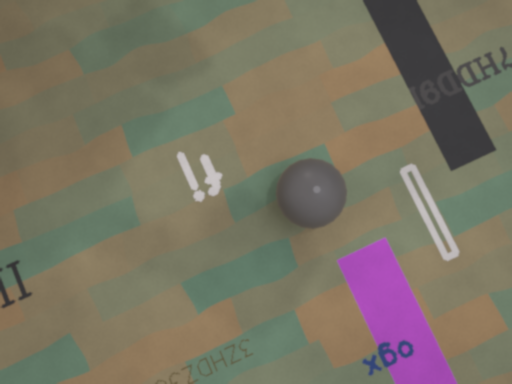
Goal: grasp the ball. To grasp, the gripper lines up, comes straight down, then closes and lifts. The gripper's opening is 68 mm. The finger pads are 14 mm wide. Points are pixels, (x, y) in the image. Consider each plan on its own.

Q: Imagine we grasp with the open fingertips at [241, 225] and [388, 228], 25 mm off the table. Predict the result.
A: It slips out as the fingers close.

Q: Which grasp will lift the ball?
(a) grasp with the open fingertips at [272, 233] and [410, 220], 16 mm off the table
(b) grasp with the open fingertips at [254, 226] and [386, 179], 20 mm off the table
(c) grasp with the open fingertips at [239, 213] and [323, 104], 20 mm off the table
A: (b)

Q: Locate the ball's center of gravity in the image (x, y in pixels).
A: [311, 193]
